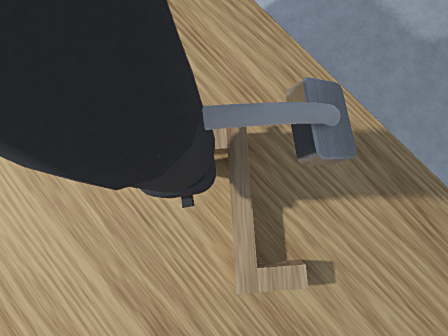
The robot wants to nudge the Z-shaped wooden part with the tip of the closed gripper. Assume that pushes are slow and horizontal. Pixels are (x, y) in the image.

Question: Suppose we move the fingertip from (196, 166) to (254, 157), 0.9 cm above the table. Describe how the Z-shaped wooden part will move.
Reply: It slides, and turns clockwise by about 20° (seen from above).

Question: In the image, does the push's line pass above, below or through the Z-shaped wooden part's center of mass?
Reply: Above it

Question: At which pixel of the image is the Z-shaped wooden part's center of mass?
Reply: (241, 205)

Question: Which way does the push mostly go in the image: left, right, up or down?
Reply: right
